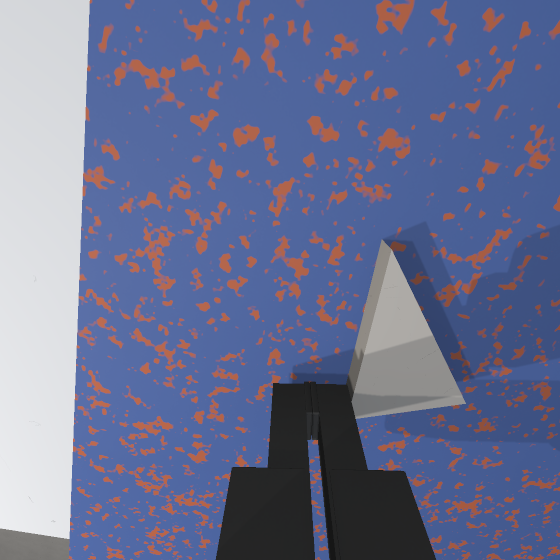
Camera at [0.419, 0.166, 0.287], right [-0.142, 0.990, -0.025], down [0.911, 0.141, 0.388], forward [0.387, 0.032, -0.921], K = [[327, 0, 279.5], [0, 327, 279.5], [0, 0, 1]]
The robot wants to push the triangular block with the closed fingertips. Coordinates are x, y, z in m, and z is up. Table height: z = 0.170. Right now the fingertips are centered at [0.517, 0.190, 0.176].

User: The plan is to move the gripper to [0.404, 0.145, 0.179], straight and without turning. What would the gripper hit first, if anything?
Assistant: Nothing
